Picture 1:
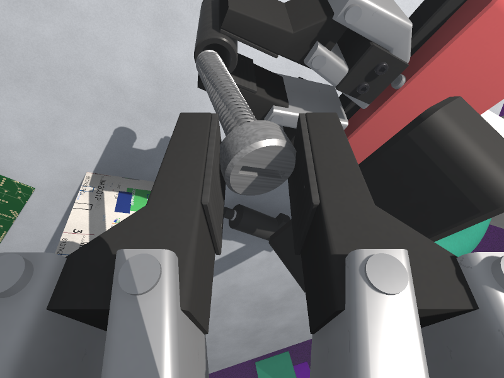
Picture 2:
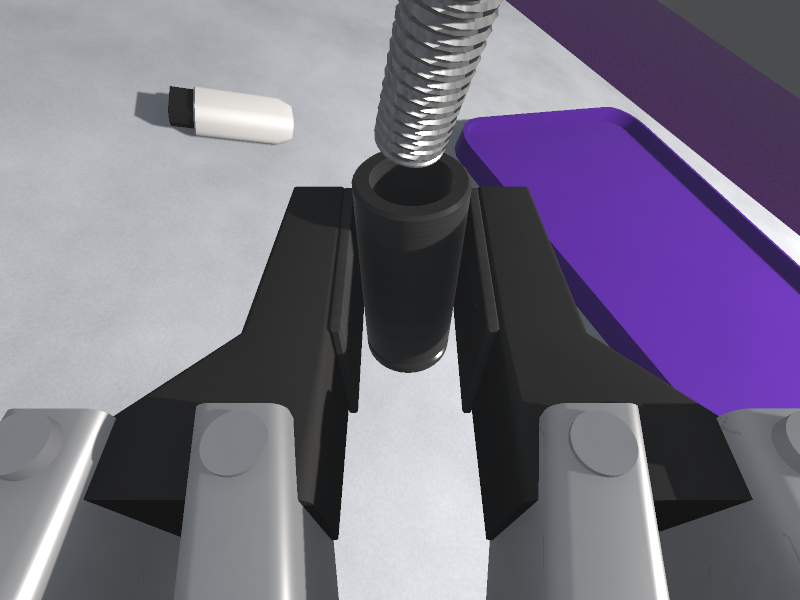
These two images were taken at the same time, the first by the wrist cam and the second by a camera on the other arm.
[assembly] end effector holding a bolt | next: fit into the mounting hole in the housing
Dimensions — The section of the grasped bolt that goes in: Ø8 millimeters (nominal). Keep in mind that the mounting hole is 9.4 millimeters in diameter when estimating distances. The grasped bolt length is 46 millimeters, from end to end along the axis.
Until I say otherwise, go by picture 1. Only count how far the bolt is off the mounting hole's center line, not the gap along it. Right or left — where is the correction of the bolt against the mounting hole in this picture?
Right
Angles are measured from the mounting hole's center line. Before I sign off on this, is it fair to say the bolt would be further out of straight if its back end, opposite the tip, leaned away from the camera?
No
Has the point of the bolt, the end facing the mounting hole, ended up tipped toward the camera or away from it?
Away from it
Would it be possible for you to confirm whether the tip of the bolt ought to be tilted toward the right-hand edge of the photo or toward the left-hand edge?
It ought to be tilted toward the right-hand edge.
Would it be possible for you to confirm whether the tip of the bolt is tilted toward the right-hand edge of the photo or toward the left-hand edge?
It is tilted toward the left-hand edge.
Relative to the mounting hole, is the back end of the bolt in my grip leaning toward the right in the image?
Yes
